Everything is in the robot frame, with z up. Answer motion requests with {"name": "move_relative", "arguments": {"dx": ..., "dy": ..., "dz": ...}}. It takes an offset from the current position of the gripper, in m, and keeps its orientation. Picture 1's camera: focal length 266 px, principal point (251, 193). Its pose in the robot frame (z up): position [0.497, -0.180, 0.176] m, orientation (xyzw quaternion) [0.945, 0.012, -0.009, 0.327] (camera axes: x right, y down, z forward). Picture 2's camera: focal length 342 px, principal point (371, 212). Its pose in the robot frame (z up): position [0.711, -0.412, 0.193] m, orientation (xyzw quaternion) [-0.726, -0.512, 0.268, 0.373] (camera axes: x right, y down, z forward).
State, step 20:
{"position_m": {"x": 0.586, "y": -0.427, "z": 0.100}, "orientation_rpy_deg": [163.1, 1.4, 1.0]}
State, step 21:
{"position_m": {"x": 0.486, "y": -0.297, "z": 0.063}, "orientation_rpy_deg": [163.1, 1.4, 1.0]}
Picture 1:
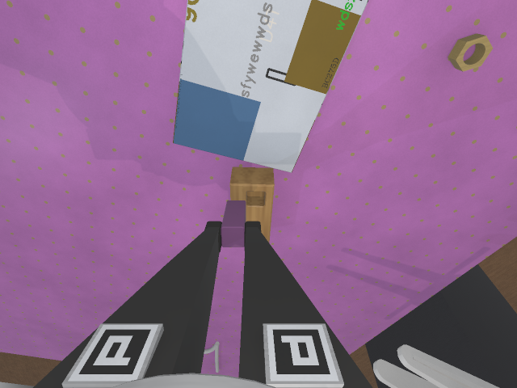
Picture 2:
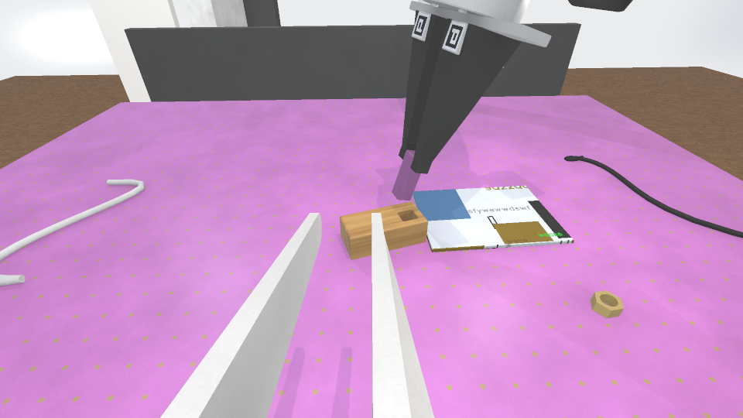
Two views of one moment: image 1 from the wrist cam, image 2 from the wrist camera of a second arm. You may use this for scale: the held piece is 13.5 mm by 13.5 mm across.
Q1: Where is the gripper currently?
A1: {"x": 0.486, "y": -0.297, "z": 0.063}
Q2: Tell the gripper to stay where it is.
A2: {"name": "move_relative", "arguments": {"dx": 0.000, "dy": 0.000, "dz": 0.000}}
